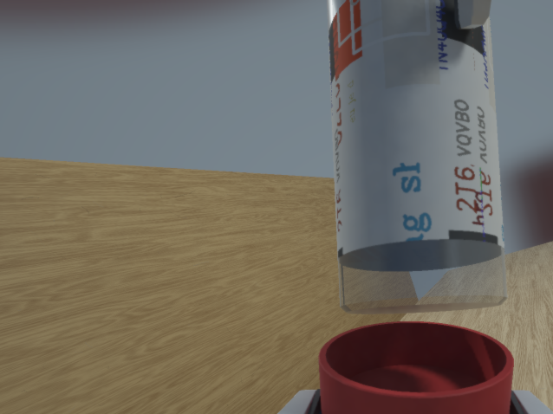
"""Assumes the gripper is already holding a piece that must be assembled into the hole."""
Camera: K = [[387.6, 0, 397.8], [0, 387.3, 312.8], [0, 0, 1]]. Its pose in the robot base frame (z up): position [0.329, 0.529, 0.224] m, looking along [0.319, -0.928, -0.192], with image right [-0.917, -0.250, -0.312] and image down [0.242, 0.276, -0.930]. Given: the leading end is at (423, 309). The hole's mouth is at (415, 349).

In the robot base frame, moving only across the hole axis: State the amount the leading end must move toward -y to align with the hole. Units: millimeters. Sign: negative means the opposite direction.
-2
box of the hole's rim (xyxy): [325, 322, 506, 392]
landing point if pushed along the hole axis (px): (421, 348)
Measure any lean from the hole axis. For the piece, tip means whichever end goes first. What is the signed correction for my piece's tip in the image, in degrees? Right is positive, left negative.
-4°
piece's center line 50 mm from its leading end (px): (415, 173)
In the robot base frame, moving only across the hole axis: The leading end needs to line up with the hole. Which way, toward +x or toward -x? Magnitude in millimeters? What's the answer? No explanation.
+x, 2 mm
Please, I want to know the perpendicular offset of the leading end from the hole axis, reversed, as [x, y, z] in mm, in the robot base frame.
[2.0, 2.0, 0.7]
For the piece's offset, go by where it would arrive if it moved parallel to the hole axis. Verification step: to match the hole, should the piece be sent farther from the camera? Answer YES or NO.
NO
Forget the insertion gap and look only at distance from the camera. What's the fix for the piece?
Move it toward the camera.
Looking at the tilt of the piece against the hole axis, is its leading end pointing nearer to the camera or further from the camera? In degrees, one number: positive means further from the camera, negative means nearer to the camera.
-19
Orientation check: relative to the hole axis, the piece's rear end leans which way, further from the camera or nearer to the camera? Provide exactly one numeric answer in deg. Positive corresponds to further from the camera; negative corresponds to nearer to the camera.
+19
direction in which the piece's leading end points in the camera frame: [0.05, 1.00, -0.04]
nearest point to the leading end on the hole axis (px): (416, 310)
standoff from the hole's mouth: 15 mm
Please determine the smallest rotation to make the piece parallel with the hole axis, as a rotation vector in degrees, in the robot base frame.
[-17, -8, -6]
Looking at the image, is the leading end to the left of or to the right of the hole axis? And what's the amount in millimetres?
right, 2 mm
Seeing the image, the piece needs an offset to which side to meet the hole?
The left
